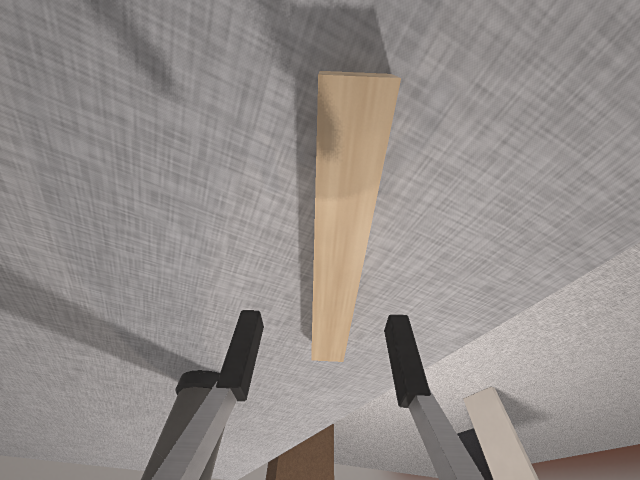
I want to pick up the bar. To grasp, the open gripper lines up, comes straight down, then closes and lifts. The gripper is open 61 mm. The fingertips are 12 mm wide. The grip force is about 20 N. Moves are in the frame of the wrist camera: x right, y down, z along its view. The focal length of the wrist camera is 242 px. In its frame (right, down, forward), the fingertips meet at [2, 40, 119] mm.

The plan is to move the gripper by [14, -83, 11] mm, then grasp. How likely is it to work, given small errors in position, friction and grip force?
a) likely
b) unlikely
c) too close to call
c

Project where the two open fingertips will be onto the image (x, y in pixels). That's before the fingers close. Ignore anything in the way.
[292, 158] and [406, 160]

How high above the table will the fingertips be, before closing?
20 mm

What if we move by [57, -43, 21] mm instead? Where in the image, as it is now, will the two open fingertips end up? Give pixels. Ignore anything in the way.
[368, 233] and [474, 235]

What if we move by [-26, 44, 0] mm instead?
[209, 406] and [332, 411]

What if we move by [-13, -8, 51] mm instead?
[261, 283] and [348, 286]
